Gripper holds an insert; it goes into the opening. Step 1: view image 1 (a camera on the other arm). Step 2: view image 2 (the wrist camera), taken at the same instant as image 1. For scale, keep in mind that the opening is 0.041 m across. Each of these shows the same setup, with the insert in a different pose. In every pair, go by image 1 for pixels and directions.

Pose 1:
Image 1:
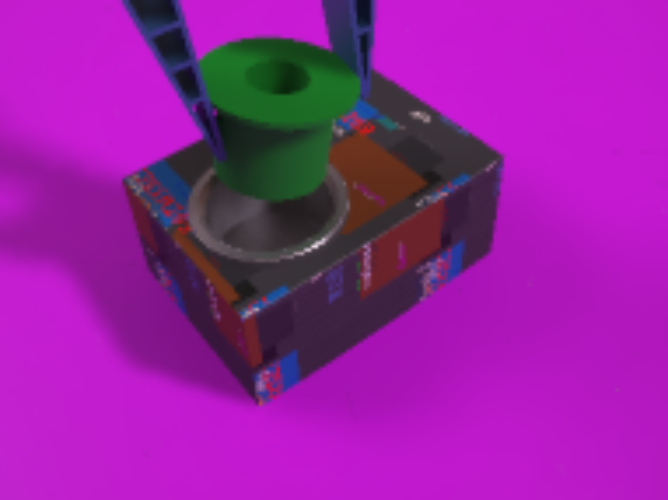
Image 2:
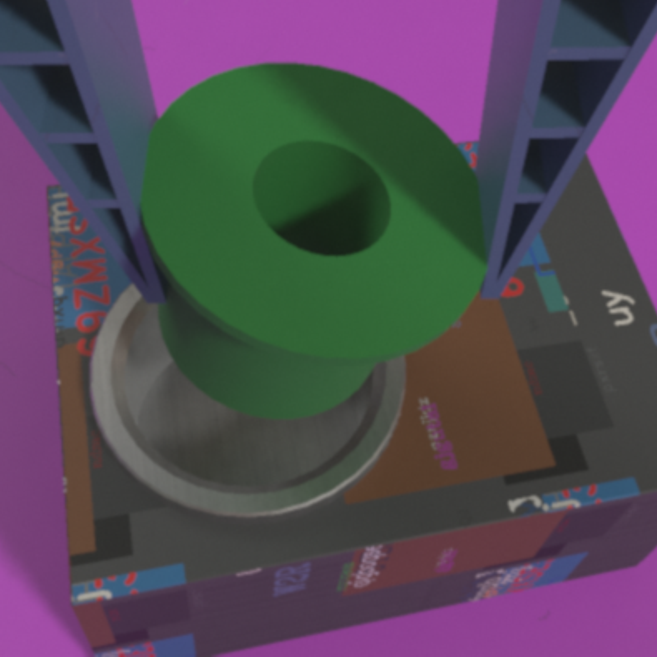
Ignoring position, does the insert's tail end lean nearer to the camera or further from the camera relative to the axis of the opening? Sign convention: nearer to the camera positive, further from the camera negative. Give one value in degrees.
-3
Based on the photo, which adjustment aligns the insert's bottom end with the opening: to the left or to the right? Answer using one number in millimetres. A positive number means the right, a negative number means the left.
-2
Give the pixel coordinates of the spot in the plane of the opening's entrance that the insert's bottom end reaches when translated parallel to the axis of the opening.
(273, 191)
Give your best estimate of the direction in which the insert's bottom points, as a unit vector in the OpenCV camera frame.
[-0.04, 0.81, 0.59]
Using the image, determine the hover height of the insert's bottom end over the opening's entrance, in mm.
12

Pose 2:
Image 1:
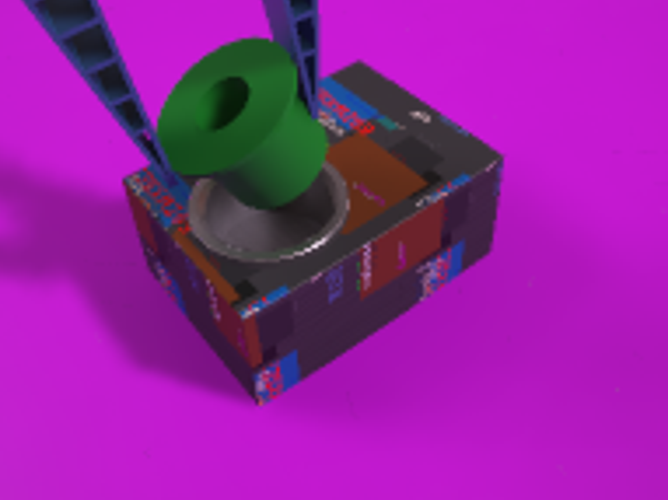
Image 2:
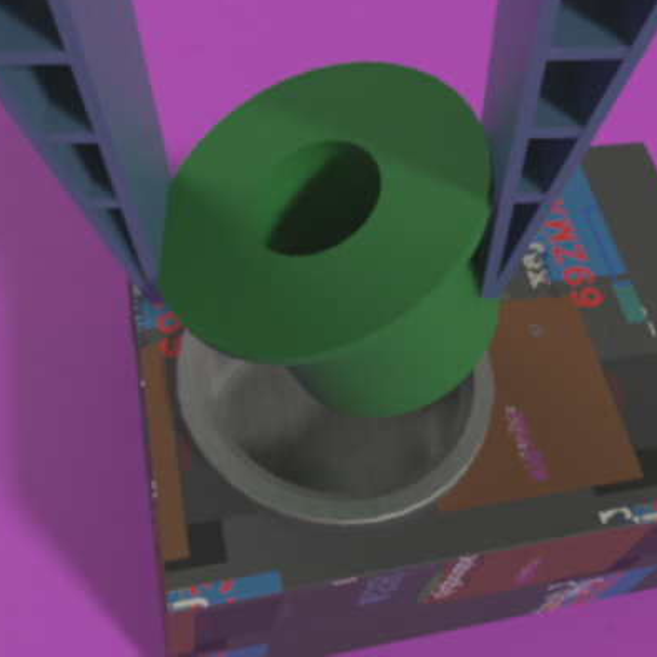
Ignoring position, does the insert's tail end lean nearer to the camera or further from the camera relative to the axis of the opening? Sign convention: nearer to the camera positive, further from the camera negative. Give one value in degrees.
+9
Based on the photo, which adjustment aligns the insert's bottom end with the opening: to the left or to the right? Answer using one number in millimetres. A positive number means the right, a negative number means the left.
-5
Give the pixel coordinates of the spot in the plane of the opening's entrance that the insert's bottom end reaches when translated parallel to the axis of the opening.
(280, 184)
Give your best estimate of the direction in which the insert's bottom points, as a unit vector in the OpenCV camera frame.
[0.55, 0.53, 0.64]
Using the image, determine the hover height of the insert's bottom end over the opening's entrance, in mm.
11
